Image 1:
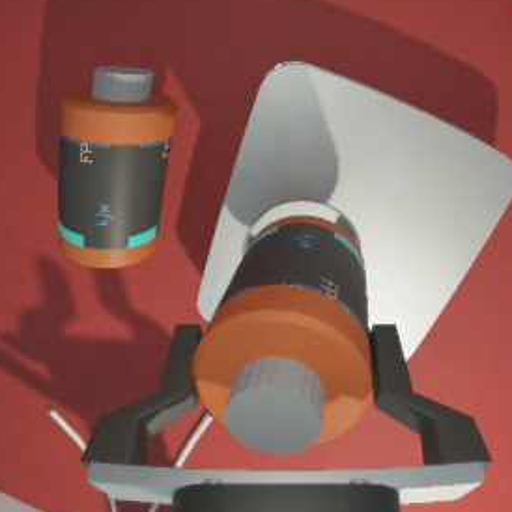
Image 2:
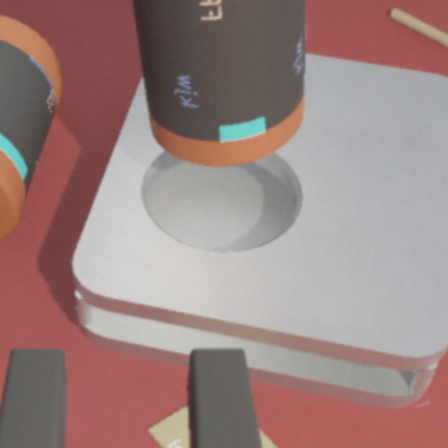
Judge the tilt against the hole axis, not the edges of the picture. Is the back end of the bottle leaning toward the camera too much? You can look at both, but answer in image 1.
Yes
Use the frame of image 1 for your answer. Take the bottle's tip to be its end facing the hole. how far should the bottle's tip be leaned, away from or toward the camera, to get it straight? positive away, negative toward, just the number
-5°
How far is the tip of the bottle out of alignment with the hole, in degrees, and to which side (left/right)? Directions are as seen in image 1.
7 degrees, right
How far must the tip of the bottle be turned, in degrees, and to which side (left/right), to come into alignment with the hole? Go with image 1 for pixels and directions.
7 degrees, left
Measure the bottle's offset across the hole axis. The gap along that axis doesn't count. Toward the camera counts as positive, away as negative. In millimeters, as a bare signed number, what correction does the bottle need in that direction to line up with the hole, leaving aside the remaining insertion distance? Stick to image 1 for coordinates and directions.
-7
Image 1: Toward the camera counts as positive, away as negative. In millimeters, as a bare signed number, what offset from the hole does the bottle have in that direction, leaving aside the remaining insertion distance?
7
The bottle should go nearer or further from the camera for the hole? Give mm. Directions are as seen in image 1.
Further, 7 mm.
